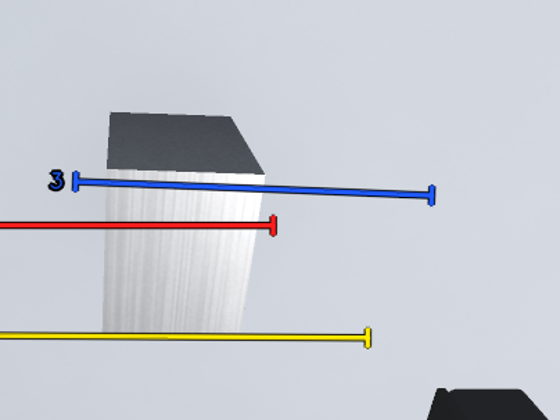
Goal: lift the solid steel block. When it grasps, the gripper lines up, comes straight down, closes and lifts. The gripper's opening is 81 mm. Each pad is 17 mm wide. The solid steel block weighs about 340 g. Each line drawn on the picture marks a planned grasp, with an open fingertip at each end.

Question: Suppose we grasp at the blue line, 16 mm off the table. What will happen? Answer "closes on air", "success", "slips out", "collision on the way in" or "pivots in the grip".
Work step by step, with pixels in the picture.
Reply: Open fingertips: (75, 181) and (431, 195)
Way in: clear.
The fingers overlap it by 26 mm from their tips.
Width at the pads: 28 mm
Once gripped, the pads press on it head-on.
Weight: about 340 g
Center of mass: (170, 217), 6 mm horizontally from the middle of where it's gripped
The pads can hold that.
Answer: success
